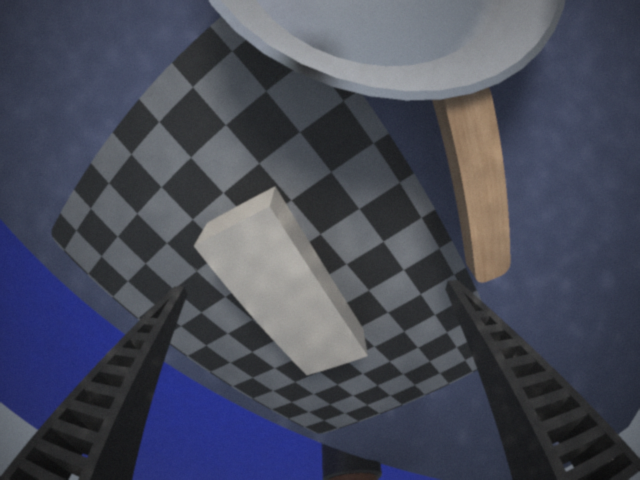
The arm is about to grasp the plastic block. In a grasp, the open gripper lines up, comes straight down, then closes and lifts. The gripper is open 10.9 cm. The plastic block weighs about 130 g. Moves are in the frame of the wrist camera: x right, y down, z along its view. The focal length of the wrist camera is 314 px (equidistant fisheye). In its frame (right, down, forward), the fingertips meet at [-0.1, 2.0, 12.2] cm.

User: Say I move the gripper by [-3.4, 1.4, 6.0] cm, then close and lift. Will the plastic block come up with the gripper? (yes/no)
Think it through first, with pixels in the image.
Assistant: Open fingertips: [176, 295] and [351, 295]
Their height above the table: 1.4 cm
Way in: clear.
The fingers overlap it by 1.2 cm from their tips.
Width at the pads: 5.2 cm
Once gripped, the pads press on it about 20° from head-on.
Weight: about 130 g
Center of mass: [292, 296], 0.1 cm horizontally from the middle of where it's gripped
The pads can hold that.
Answer: yes
